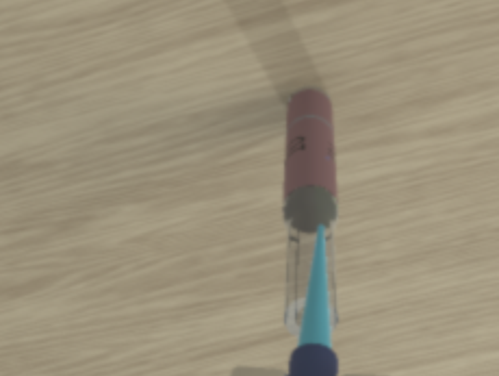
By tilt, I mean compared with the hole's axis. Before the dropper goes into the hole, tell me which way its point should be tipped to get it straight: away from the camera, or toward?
Away
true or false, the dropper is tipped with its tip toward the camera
true
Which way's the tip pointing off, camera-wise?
Toward the camera.
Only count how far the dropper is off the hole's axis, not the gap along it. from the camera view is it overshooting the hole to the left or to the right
to the right
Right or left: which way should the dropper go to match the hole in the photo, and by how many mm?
Left, 2.8 mm
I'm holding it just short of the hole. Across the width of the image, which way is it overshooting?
To the right.
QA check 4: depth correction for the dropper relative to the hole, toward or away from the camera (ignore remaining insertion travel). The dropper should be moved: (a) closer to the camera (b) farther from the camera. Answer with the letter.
b
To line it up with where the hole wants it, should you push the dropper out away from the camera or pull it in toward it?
Push out
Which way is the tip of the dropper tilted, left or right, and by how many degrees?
Right, 3 degrees
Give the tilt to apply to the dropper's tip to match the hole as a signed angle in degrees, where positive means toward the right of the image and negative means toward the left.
-3°
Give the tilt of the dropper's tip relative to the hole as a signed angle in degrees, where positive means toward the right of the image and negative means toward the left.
+3°
